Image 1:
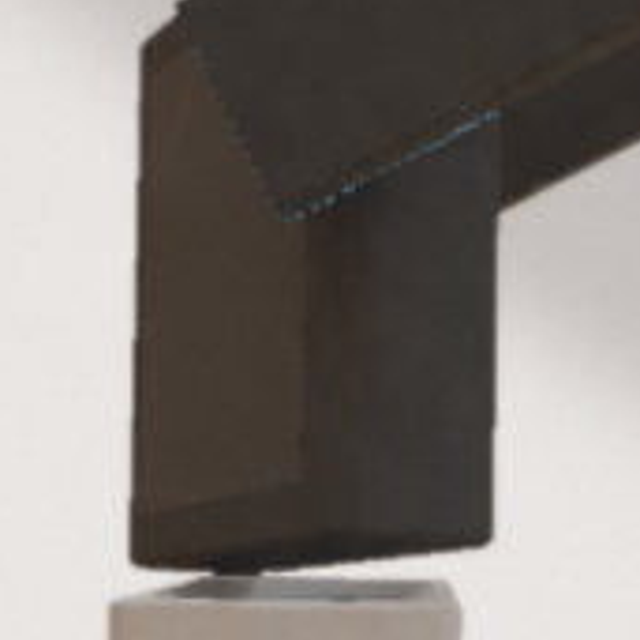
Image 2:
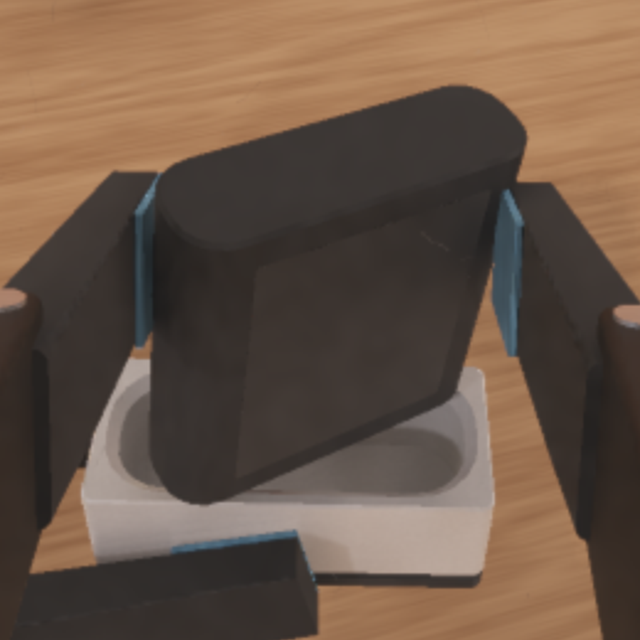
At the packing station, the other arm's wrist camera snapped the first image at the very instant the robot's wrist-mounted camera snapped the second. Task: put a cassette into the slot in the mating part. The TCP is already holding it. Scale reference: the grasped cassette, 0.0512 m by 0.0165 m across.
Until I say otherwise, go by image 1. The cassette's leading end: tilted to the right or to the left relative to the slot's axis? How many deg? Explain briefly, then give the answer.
Leading end at (293, 559)
30 mm back along its center line: (298, 236)
If it were straight, that would be at (296, 229)
The difference has a component of 2.3 px to the right
At about 10.85 px/mm, that's 2.3 / 10.85 = 0.2 mm
Its tail end leans asin(0.2 / 30) = 0° that way
Final answer: 0°

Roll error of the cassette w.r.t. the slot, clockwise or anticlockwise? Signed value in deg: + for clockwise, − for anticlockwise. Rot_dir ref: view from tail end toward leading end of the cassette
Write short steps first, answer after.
Across its leading end, its midline runs from (217, 555) to (365, 563)
Matched to the slot, that would run from (210, 558) to (376, 560)
So it's rolled about 31° anticlockwise
Final answer: -31

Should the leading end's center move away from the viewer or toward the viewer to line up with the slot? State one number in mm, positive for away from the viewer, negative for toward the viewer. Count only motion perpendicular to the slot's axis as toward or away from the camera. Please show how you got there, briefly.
Image 1: leading end at (293, 559), slot at (308, 586)
Image 2: leading end at (310, 412), slot at (293, 429)
Let g be the gap along the axis, d the offset away from image 1's camera, and s the offset to the right in image 1
s ≈ -1.4 mm
In image 1 it looks 2.5 mm out along the axis: 1.0 g + 0.04 d = 2.5
In image 2 it looks 2.8 mm across the axis (right is positive): 1.0 d = 2.8
Solving: g = 2.4 mm, d = 2.8 mm
Final answer: -2.8

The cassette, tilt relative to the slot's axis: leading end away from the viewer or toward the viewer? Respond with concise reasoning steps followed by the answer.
Leading end at (293, 559)
30 mm back along its center line: (298, 236)
If it were straight, that would be at (296, 229)
The difference has a component of 5.1 px away from the viewer
At about 1.74 px/mm, that's 5.1 / 1.74 = 2.9 mm
Its tail end leans asin(2.9 / 30) = 6° that way, so its leading end points toward the viewer
Final answer: Toward

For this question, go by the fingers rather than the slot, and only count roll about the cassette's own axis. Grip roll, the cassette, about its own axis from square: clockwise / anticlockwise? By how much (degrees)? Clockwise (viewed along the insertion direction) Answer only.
31° anticlockwise
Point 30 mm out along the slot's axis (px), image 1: (311, 251)
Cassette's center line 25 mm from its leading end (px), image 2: (328, 305)
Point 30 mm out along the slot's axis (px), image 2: (291, 300)
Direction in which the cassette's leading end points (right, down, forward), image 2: [-0.13, 0.77, 0.62]
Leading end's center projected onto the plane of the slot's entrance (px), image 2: (310, 421)
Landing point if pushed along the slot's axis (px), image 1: (293, 585)

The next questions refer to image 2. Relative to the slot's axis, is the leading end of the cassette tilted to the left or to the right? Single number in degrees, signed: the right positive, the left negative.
-6

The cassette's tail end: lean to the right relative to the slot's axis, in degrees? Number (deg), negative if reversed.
+6

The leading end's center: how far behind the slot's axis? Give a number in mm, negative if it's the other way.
+1.4
